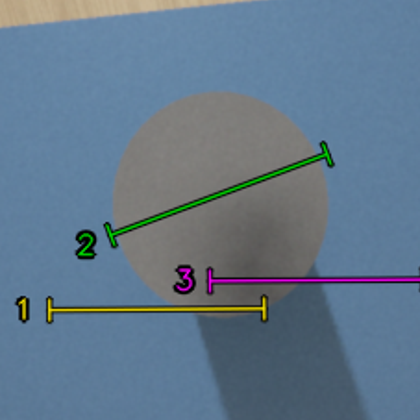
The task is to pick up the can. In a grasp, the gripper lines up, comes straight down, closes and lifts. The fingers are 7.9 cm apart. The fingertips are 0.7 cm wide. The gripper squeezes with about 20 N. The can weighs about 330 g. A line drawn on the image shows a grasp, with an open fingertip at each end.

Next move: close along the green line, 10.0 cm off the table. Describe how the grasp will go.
It's held firmly, and lifts cleanly.
